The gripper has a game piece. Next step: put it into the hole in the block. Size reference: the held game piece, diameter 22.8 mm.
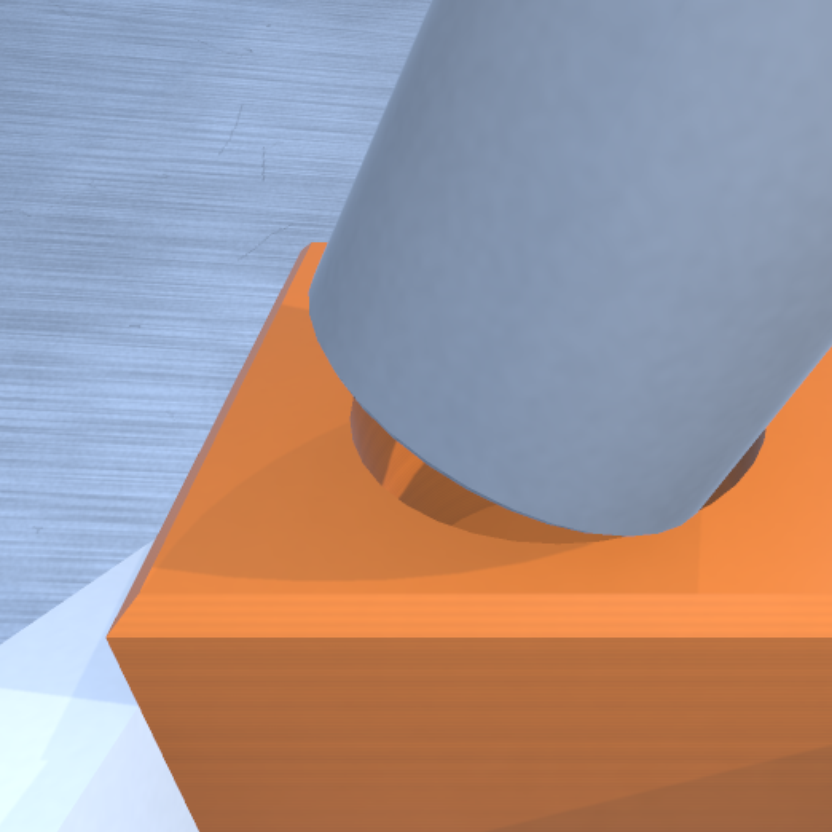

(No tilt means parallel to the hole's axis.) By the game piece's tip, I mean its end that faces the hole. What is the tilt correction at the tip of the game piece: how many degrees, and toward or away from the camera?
3° away from the camera
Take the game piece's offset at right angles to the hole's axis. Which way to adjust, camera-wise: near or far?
Far.
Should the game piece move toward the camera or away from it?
away
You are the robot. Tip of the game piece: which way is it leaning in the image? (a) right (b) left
b
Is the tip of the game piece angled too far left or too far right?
Too far left
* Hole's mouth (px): (558, 397)
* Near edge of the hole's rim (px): (565, 543)
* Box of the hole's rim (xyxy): [350, 296, 766, 542]
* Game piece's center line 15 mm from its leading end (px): (675, 120)
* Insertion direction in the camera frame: [0.00, 0.79, 0.61]
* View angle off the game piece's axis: 62 degrees
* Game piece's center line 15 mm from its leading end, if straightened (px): (509, 82)
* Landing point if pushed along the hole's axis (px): (522, 458)
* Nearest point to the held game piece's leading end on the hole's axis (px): (558, 319)
